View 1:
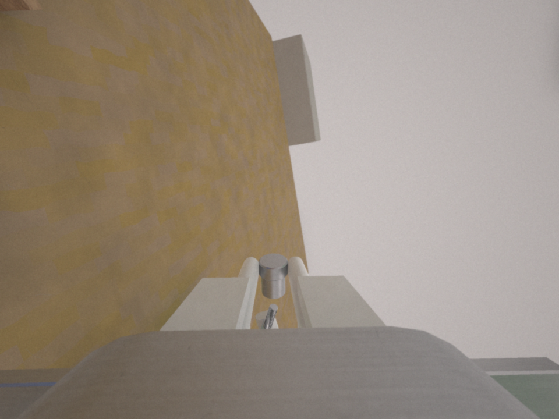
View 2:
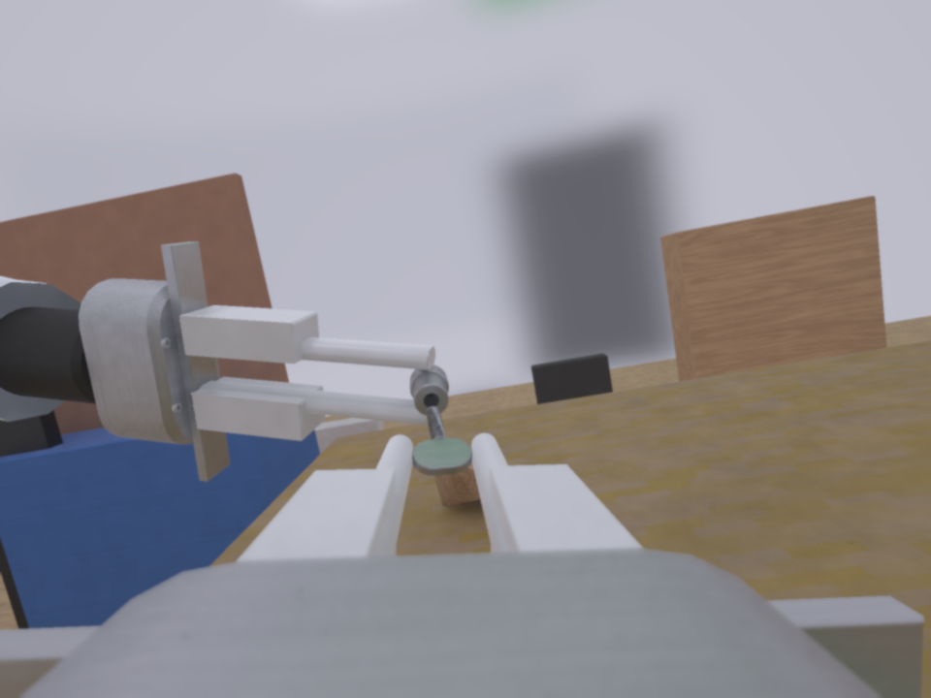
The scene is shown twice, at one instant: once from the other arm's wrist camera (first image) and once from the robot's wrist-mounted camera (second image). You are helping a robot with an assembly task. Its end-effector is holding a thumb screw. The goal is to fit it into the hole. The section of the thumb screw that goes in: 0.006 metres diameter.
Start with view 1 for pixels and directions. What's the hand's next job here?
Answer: Tilt the thumb screw's back end 15° right and 4° closer to the camera, pivoting on its tip. Then slide it straight in.
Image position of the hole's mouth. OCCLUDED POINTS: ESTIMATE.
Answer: [273, 291]
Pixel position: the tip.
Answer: [273, 306]
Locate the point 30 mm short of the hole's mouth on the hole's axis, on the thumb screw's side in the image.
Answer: [273, 327]
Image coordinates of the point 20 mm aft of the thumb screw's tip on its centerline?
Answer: [266, 327]
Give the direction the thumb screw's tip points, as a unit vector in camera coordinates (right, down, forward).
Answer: [0.25, -0.87, -0.42]
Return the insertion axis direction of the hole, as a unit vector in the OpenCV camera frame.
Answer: [0.00, -0.93, -0.38]
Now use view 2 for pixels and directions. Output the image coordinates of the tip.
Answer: [432, 411]
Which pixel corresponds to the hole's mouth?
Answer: [431, 400]
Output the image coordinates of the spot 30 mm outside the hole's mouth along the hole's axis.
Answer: [435, 430]
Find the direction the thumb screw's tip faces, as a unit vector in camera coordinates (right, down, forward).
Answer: [-0.19, -0.52, 0.83]
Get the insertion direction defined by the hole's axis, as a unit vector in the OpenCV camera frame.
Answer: [-0.12, -0.29, 0.95]
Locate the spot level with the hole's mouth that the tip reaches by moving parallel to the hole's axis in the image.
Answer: [431, 400]
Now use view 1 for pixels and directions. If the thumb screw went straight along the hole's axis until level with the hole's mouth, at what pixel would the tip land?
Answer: [273, 291]
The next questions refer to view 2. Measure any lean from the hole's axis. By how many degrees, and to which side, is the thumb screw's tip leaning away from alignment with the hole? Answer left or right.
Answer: 2 degrees, left
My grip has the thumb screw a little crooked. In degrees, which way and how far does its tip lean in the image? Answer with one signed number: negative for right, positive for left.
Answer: 2°
